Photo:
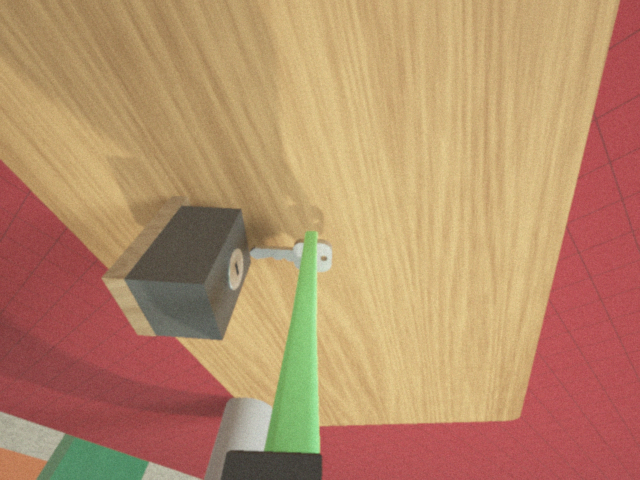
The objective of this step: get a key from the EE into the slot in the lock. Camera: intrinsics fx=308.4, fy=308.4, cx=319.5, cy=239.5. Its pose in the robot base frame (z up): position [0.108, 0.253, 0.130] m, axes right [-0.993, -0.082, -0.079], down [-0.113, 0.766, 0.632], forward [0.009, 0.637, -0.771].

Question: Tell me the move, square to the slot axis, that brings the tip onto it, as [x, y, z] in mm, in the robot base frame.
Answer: [-0.1, 0.8, 12.1]

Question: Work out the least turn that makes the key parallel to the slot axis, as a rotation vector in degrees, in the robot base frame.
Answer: [0, 0, -1]

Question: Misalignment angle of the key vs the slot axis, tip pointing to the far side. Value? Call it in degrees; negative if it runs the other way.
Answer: 0.4

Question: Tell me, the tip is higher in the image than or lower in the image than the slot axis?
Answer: Higher

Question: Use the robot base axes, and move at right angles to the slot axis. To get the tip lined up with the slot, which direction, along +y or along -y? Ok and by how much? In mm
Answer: 1 mm +y

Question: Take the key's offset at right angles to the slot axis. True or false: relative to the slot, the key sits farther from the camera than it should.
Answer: True

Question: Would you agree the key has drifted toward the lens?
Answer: No

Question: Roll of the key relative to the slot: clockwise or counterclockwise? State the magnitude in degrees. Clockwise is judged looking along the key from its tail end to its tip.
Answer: Can't tell exactly from this view: somewhere between 21.0 degrees clockwise and 10.0 degrees counterclockwise. I'd look again from closer, or from another side.

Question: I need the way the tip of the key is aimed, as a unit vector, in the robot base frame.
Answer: [1.00, 0.08, 0.00]
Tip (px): (250, 252)
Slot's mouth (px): (236, 268)
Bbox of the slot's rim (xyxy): [234, 260, 239, 277]
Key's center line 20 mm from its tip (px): (287, 254)
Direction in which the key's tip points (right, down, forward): [-1.00, -0.05, 0.06]
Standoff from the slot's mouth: 4 mm
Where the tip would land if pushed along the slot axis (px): (243, 251)
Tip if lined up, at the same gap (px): (244, 269)
